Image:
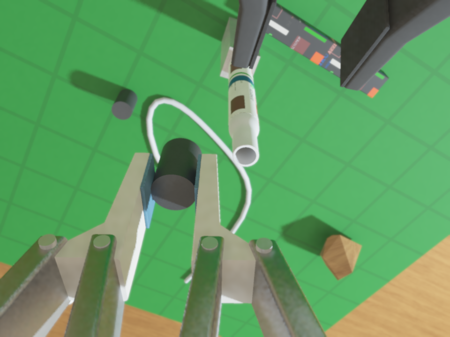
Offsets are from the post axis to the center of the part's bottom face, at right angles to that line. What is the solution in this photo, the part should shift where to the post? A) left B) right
B

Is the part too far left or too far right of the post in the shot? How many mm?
Left, 27.5 mm

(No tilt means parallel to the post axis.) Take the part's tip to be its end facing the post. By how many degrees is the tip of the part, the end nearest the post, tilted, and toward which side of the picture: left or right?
2° to the right

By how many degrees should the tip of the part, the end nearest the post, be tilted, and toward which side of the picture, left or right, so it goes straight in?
2° to the left

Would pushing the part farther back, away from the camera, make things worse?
No
